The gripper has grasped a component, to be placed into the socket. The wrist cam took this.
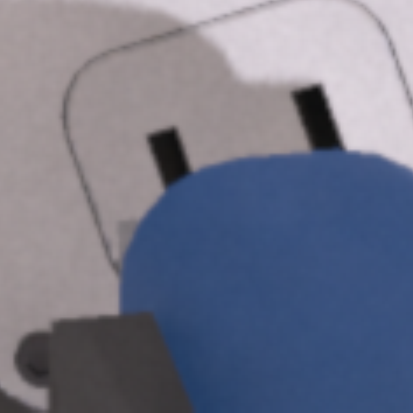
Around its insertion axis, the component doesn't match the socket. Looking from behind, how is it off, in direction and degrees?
Clockwise by 17°
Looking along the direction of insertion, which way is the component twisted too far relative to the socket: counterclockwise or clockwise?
clockwise
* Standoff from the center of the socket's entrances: 15.7 mm
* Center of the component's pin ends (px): (208, 251)
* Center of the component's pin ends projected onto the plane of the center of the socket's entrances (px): (207, 186)
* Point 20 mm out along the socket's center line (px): (254, 232)
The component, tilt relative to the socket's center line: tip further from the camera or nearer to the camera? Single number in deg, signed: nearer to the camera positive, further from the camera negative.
1
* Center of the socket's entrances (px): (248, 151)
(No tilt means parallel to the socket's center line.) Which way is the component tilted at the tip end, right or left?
Left
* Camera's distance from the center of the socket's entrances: 18.2 cm
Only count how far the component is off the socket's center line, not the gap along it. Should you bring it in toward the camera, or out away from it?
In toward the camera
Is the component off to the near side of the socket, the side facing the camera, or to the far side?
far
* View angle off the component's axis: 26 degrees
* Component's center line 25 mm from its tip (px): (324, 391)
